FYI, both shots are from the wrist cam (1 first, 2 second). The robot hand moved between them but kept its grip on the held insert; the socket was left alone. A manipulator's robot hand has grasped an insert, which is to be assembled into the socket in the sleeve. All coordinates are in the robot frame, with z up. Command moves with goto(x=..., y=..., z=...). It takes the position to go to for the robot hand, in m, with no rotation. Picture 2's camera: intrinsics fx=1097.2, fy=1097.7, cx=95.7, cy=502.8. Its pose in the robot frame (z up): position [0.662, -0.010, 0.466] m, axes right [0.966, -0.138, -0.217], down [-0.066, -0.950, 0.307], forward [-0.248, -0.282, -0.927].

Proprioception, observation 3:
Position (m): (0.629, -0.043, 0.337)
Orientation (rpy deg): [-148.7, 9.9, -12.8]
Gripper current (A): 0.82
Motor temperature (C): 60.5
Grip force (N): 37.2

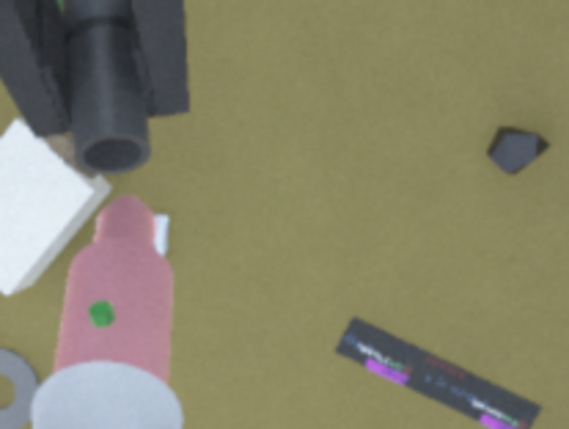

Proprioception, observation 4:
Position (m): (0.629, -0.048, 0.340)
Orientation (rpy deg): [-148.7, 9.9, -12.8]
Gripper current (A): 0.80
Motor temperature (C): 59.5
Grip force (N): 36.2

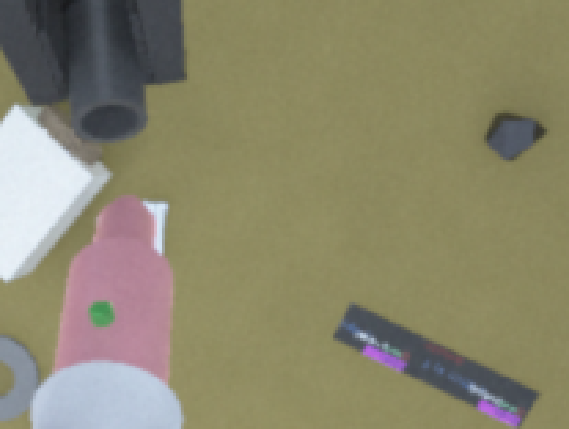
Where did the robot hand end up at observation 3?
(0.629, -0.043, 0.337)
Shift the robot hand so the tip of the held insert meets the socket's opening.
goto(x=0.626, y=-0.035, z=0.333)
